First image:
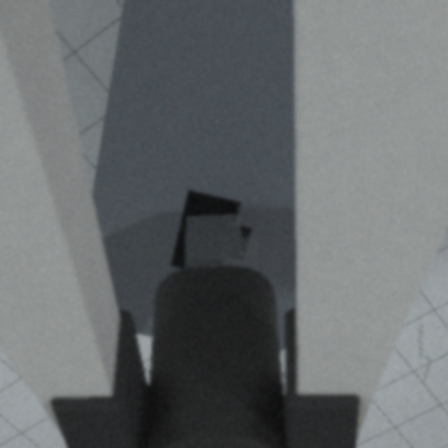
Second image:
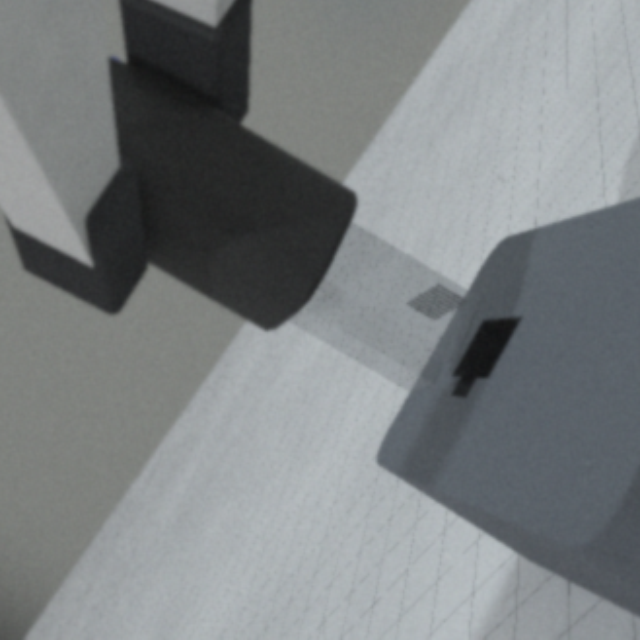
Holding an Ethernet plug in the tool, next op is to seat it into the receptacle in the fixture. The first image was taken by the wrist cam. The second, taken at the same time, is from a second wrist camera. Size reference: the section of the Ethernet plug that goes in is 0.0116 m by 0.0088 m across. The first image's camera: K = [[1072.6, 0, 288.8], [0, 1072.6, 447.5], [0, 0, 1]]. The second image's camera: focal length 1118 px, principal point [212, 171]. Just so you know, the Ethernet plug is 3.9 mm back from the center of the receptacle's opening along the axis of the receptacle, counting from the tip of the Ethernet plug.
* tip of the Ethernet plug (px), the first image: [216, 255]
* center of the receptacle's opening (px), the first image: [205, 234]
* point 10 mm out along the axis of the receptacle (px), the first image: [200, 279]
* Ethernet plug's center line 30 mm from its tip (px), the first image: [217, 404]
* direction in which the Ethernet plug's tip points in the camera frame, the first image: [-0.06, -0.66, 0.75]
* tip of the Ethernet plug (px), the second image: [443, 341]
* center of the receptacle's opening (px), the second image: [485, 347]
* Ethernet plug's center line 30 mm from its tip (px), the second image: [183, 188]
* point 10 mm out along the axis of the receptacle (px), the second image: [400, 293]
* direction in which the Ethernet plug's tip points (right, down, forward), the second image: [0.86, 0.51, 0.04]
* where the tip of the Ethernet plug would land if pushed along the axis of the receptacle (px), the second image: [476, 362]
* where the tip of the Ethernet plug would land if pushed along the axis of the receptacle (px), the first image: [217, 238]
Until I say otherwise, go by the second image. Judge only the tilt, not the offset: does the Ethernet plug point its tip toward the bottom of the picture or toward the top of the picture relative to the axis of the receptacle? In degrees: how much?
up, 2°
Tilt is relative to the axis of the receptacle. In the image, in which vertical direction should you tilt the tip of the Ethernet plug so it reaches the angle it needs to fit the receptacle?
Down
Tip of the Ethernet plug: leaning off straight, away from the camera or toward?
Away
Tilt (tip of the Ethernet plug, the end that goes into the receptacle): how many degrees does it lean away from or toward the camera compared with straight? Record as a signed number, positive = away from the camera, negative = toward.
3°
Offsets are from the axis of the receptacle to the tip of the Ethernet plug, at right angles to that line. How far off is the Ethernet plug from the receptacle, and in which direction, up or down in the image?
2 mm down
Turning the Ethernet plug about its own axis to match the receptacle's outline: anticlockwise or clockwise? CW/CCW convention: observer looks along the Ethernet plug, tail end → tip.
clockwise
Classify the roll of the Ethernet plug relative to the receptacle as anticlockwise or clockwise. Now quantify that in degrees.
anticlockwise, 16°
